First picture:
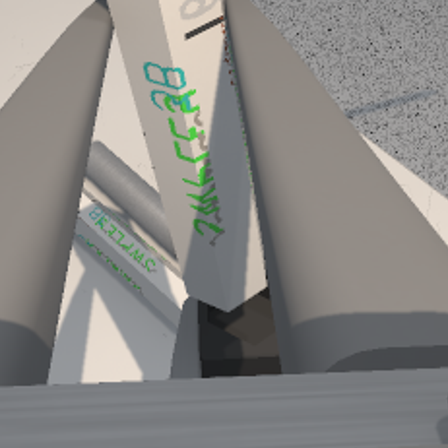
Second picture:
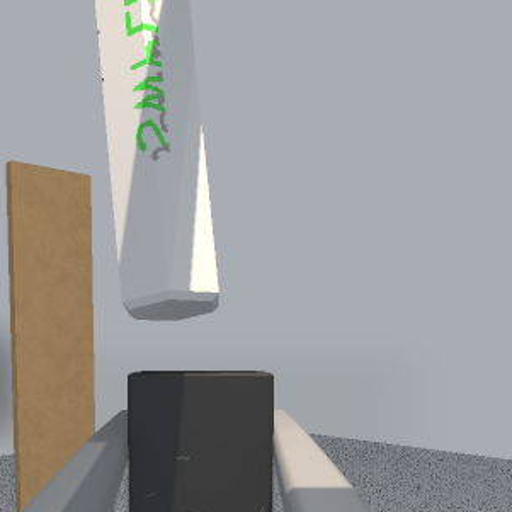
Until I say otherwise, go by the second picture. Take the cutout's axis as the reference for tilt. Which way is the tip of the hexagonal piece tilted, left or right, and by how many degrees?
Right, 5.3 degrees
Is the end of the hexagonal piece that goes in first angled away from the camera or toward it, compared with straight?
toward
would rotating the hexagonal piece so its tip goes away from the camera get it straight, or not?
yes
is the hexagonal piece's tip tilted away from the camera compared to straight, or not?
no
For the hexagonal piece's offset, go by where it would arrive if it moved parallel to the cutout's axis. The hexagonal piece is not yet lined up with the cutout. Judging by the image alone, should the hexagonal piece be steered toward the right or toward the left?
Toward the right
